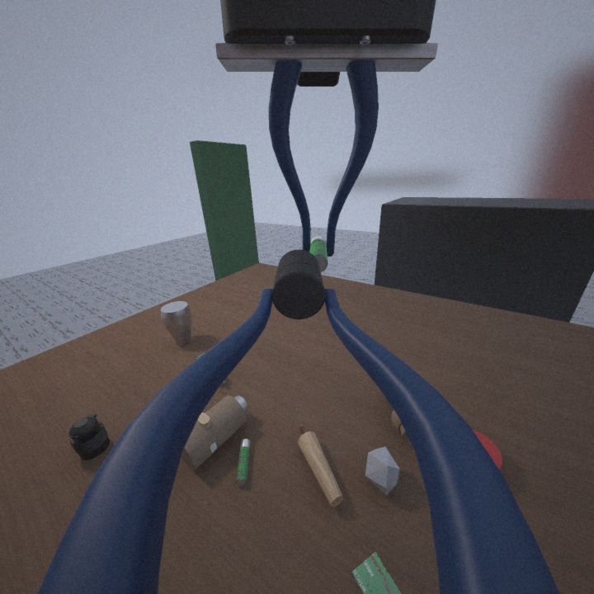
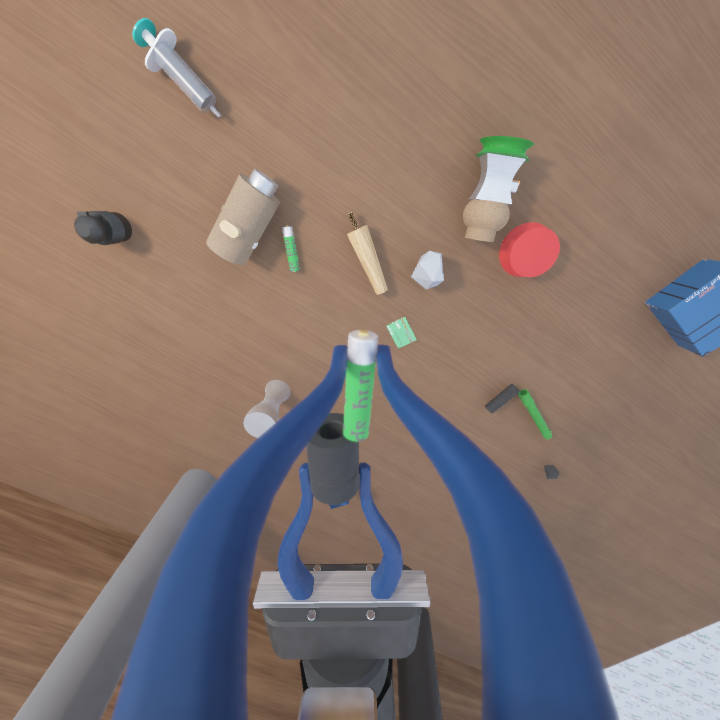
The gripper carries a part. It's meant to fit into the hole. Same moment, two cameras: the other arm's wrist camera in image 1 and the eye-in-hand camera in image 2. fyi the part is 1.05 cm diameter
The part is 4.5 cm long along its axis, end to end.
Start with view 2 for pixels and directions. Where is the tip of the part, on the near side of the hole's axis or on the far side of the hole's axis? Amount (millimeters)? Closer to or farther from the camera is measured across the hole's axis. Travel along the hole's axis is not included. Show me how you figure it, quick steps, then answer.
View 2: tip at [356, 433], hole at [331, 429]
View 1: tip at [317, 263], hole at [298, 269]
Let g be the gap along the axis, d the offset away from view 2's camera, and s the offset to the right in view 2
s ≈ 10.0 mm
In view 2 it looks -2.5 mm out along the axis: 0.77 g + 0.64 d - 0.03 s = -2.5
In view 1 it looks 3.2 mm out along the axis: 0.35 g - 0.93 d - 0.07 s = 3.2
Solving: g = 0.5 mm, d = -4.0 mm
Final answer: near side, 4.0 mm
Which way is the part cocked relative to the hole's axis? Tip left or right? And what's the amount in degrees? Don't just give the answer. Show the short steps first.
Tip at [356, 433]
30 mm back along its center line: [360, 369]
If it were straight, that would be at [354, 369]
The difference has a component of 6.1 px right
At about 2.7 px/mm, that's 6.1 / 2.7 = 2.3 mm
Its tail end leans asin(2.3 / 30) = 4° that way, so its tip points left
Final answer: left, 4°
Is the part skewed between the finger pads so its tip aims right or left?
left
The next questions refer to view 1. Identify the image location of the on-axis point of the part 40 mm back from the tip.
[318, 244]
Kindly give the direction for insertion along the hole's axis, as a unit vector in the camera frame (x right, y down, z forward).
[0.00, 0.43, -0.90]
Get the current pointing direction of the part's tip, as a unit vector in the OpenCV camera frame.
[-0.08, 0.43, -0.90]
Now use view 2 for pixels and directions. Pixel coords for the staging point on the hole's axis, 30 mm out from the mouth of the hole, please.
[327, 367]
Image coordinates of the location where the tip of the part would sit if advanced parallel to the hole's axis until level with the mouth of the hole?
[356, 434]
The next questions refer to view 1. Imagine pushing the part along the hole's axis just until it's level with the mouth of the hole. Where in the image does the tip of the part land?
[318, 264]
